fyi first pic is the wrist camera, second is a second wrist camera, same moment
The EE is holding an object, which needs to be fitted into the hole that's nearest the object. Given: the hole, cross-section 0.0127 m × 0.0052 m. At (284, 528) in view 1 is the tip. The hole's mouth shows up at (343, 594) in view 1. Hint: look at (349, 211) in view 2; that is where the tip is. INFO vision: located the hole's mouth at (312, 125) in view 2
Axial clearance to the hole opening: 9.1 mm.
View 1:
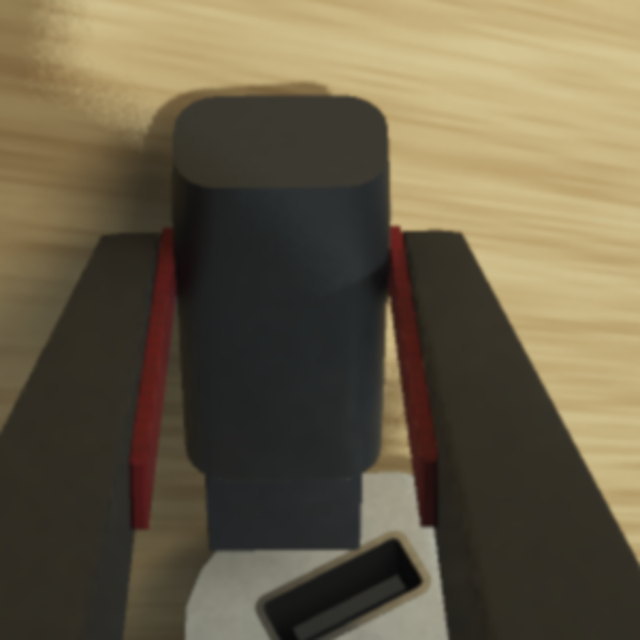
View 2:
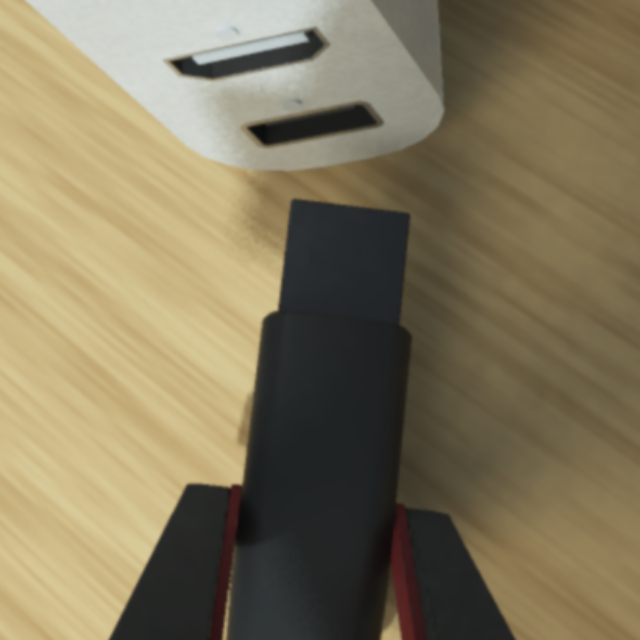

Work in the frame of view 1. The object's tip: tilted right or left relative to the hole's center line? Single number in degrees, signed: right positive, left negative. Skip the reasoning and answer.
-8

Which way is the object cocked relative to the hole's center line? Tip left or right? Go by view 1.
left

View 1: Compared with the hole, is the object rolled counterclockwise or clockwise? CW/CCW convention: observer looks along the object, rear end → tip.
clockwise

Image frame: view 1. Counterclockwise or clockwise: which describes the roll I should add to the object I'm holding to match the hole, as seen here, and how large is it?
Counterclockwise, 25°.

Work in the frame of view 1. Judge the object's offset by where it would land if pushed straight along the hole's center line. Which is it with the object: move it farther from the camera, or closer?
Move it closer to the camera, 1.8 mm.

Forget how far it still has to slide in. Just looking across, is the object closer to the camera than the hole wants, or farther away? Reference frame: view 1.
farther away

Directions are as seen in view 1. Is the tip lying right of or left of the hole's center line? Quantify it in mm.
3.3 mm left

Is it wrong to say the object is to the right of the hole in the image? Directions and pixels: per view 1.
Yes

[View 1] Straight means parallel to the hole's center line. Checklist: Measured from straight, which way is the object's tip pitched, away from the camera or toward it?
The tip is pitched 3° toward the camera.

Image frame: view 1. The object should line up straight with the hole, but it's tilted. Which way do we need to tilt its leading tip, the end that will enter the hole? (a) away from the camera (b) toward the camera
a
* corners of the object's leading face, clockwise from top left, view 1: (209, 505), (359, 503), (360, 551), (208, 553)
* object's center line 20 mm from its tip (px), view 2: (328, 405)
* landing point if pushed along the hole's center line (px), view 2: (346, 130)
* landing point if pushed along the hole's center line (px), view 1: (299, 585)

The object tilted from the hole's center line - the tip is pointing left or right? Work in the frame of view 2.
right
